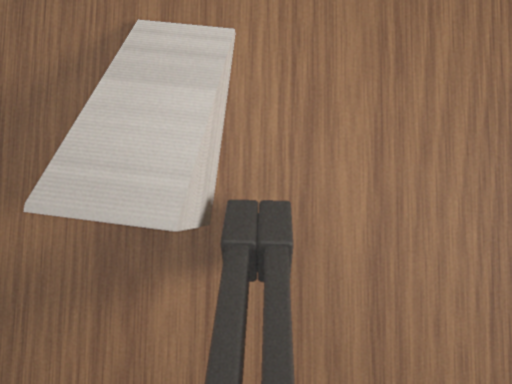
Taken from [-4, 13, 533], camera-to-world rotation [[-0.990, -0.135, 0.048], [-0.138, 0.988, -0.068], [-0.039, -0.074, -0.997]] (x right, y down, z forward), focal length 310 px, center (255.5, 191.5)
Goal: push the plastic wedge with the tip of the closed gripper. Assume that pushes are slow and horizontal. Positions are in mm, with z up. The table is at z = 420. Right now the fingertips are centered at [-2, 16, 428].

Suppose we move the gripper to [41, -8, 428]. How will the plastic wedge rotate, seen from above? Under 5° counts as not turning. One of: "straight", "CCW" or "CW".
CW
